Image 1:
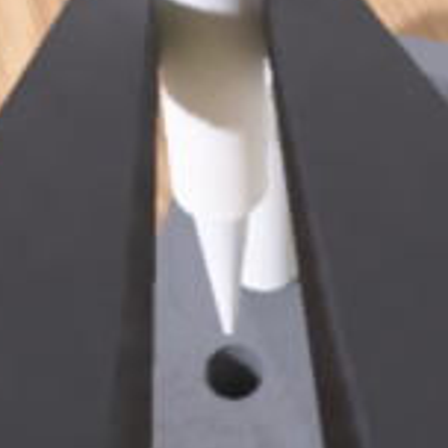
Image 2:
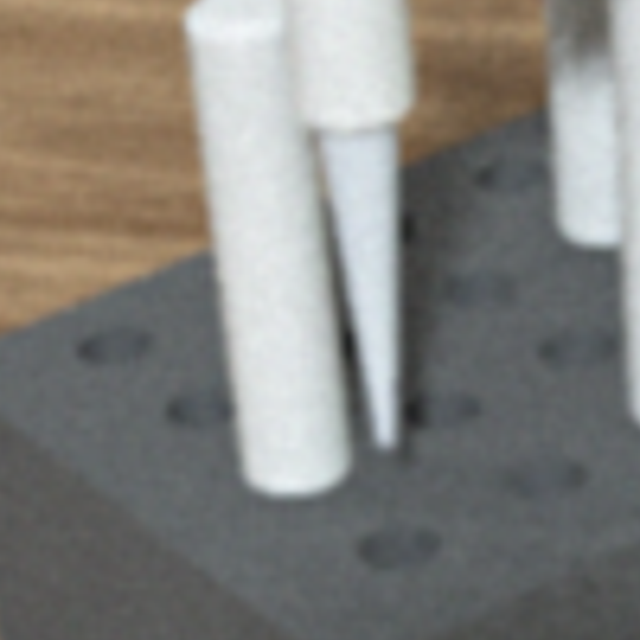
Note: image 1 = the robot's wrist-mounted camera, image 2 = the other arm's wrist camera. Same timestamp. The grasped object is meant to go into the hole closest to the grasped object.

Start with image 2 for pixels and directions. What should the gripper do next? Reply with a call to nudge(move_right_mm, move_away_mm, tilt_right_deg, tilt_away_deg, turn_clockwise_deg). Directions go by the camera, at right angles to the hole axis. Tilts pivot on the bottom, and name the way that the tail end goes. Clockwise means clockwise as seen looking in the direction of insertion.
nudge(0.2, 0.0, 0, 0, 0)
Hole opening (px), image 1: (234, 371)
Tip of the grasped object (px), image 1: (229, 328)
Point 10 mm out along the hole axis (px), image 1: (230, 328)
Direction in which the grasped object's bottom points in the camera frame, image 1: [0.04, 0.68, 0.73]
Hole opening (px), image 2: (400, 546)
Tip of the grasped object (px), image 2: (386, 440)
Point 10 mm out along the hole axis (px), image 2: (388, 437)
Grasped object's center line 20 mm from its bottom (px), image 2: (364, 205)
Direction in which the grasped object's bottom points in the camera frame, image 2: [0.10, 0.76, 0.64]
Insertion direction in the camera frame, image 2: [0.11, 0.76, 0.64]
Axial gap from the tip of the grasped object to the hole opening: 9.7 mm
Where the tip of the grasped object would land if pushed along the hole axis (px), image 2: (397, 546)
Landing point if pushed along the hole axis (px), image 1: (233, 370)
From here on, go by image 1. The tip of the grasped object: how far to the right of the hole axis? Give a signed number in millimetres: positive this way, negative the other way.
-0.1
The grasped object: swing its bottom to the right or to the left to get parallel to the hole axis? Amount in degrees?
Right, 0.4 degrees
